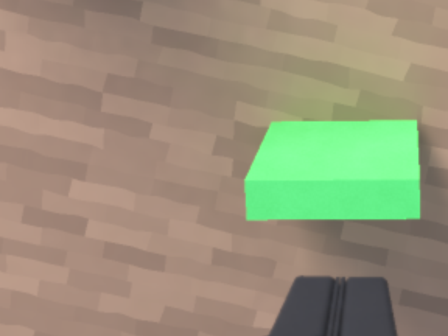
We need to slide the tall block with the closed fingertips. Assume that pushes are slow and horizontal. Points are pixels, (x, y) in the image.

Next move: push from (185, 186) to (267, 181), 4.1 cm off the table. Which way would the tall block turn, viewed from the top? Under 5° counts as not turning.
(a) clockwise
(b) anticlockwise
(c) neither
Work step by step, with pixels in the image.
In the image, it goes mostly right.
The center of mass is at (339, 165). Projected to the push's height, it's at (337, 176).
The push's line passes through the center of mass.
Pushing right, through the center of mass, slides it with almost no turn.
Answer: c
